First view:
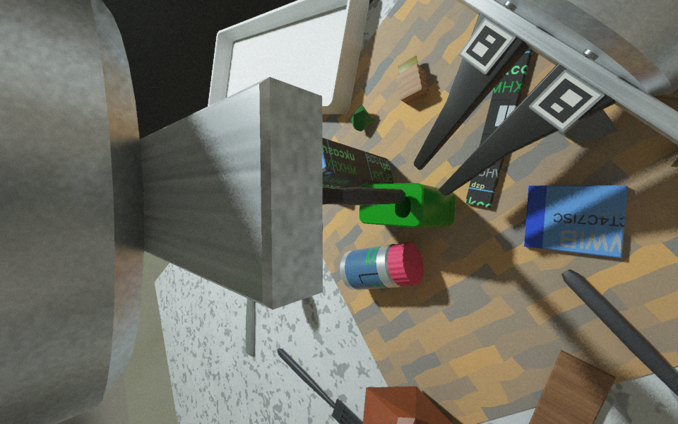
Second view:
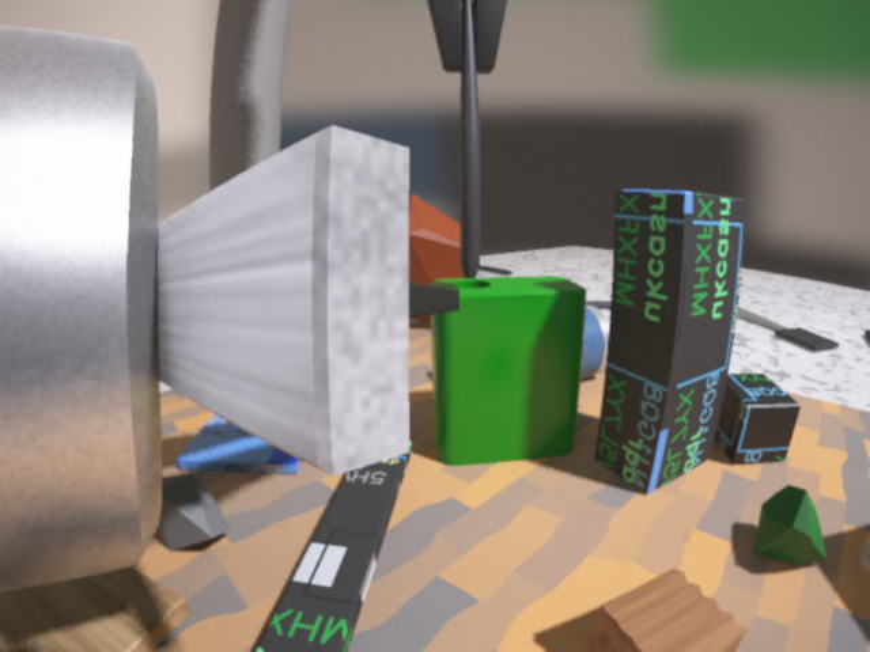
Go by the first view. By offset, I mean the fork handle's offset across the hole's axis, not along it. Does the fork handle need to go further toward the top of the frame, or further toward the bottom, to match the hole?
Further toward the bottom
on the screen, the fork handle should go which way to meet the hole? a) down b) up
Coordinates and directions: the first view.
a
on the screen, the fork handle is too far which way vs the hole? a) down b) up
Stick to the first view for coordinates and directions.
b
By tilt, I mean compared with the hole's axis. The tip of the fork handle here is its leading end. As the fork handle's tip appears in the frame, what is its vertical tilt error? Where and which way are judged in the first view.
Tip tilted up
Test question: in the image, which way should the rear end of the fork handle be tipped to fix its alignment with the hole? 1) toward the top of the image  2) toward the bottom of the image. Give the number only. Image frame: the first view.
1
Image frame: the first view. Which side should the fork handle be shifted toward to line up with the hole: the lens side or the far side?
the far side
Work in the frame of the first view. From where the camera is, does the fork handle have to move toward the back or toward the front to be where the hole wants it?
back
